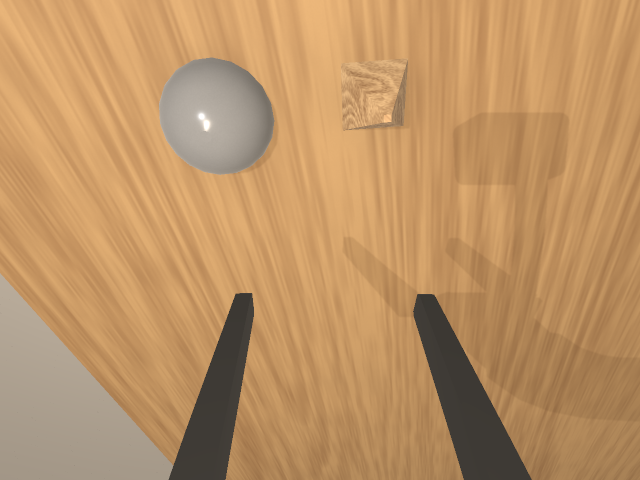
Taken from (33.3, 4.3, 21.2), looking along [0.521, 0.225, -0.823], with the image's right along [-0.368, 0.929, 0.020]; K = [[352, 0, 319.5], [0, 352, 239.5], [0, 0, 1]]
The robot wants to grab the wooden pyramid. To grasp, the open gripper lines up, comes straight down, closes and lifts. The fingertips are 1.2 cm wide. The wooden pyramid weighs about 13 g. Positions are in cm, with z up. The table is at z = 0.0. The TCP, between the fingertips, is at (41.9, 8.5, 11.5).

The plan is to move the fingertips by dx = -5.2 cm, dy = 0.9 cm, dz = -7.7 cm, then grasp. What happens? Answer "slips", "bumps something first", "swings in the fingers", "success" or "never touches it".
success

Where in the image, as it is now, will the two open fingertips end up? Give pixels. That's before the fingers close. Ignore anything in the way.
(320, 122) and (446, 124)

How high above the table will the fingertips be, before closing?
3.8 cm
